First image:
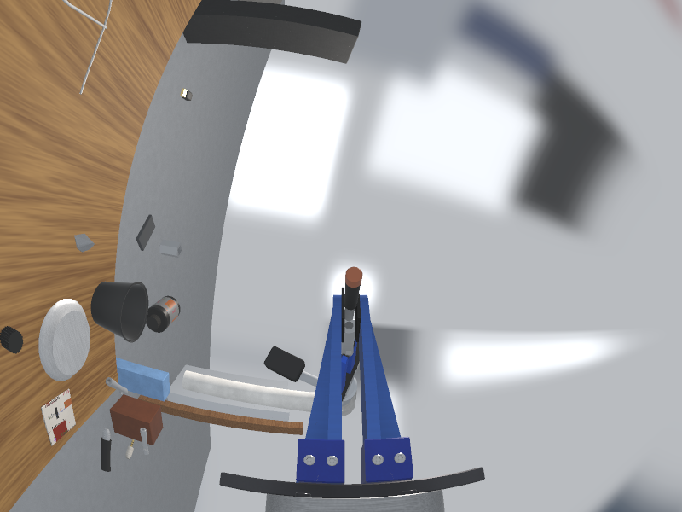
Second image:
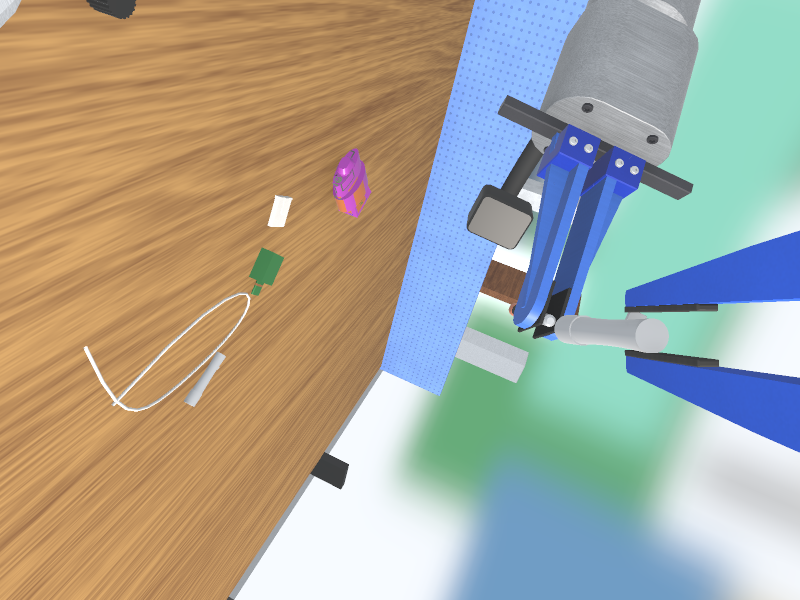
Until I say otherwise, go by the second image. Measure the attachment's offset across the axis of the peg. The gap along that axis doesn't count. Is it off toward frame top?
No
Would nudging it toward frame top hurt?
No
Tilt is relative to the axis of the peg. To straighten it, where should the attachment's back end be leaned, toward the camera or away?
It should be leaned toward the camera.
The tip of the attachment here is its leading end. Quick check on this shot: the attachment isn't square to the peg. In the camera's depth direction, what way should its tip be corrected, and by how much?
Away from the camera, 2°
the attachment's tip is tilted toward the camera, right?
yes
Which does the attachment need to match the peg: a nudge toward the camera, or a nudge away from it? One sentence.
It needs a nudge toward the camera.
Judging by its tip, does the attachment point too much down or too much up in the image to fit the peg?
down
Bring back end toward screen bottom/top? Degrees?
Toward screen bottom, 6°
